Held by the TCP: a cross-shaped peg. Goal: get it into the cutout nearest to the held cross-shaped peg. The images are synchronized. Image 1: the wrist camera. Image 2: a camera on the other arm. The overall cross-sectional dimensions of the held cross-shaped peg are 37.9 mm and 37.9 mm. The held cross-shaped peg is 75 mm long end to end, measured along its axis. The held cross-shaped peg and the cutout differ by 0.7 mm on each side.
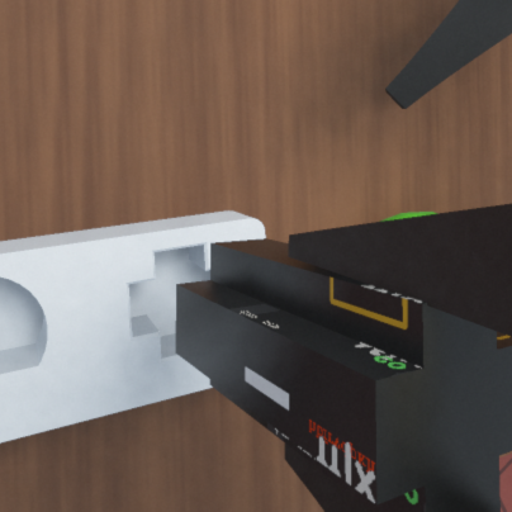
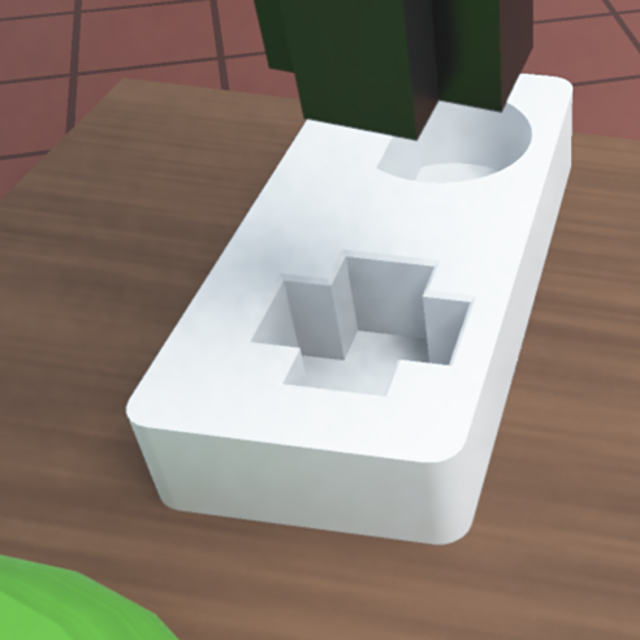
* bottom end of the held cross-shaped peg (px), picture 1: [238, 309]
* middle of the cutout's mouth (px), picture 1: [183, 301]
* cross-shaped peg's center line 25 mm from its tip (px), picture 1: [290, 333]
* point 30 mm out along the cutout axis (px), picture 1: [211, 327]
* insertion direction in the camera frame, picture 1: [-0.38, 0.00, 0.92]
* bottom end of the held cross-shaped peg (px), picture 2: [403, 57]
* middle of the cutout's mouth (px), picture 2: [362, 317]
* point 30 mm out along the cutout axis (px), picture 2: [342, 189]
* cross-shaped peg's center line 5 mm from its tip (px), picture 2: [400, 29]
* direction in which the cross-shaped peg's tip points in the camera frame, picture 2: [-0.04, 0.61, 0.79]
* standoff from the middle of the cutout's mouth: 56.4 mm
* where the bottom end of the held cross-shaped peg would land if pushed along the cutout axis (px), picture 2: [430, 324]
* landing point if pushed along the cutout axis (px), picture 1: [180, 265]
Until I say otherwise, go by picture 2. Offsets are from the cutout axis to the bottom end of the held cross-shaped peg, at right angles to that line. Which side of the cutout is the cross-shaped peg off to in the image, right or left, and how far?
Right, 12.9 mm
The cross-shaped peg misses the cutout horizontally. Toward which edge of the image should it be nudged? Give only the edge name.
left
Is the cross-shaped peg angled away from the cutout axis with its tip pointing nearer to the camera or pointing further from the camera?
further
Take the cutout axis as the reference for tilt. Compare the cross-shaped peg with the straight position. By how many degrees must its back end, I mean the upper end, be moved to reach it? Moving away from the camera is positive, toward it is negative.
+7°
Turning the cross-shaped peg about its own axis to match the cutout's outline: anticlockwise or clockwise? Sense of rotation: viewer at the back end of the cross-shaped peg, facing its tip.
anticlockwise
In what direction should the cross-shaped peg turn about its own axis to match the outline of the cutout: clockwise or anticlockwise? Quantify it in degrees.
5° anticlockwise
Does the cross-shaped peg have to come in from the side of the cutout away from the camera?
No
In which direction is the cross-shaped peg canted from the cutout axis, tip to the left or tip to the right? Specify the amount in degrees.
1° right
